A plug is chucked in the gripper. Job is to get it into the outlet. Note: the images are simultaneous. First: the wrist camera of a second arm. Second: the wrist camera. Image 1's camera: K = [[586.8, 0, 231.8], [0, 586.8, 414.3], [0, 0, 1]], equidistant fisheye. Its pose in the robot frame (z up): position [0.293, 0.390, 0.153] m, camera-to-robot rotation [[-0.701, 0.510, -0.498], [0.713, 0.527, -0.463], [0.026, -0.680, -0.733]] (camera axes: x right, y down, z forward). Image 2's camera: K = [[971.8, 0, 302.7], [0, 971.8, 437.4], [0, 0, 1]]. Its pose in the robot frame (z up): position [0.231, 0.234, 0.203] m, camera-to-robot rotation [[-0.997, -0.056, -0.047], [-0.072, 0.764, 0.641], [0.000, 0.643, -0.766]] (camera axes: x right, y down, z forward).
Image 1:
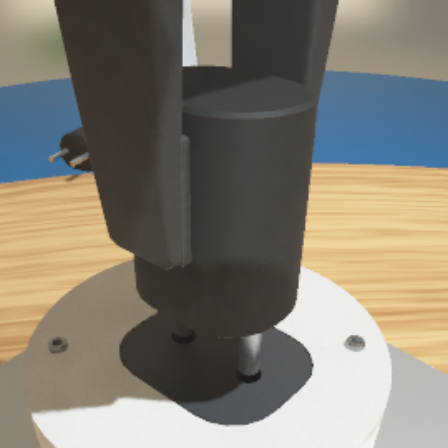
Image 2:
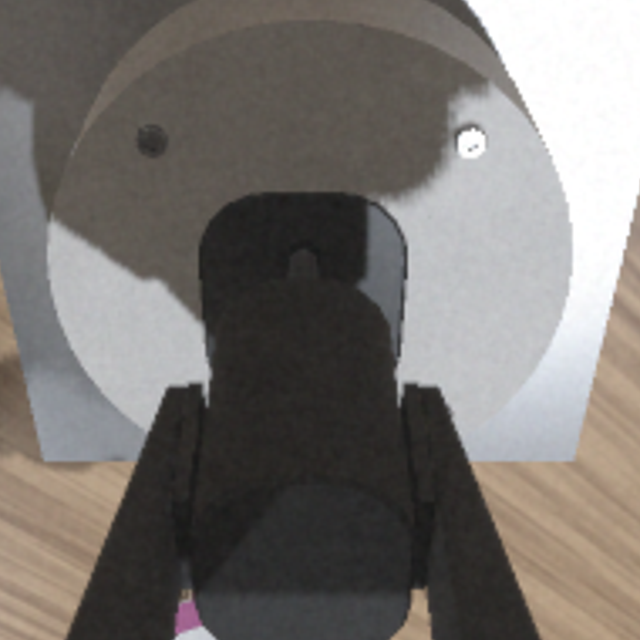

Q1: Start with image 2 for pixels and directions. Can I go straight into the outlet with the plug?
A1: Yes. It's lined up and straight, so slide it straight in.
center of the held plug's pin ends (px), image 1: [214, 350]
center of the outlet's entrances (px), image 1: [214, 354]
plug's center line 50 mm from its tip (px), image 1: [217, 130]
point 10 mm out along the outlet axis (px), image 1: [215, 318]
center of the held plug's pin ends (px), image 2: [303, 312]
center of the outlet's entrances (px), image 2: [303, 308]
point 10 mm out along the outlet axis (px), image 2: [303, 343]
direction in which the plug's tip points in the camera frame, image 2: [0.00, -0.64, 0.77]
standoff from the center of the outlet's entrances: 1.1 mm
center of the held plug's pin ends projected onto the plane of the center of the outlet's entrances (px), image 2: [303, 308]
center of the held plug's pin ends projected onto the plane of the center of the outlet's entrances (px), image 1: [214, 354]
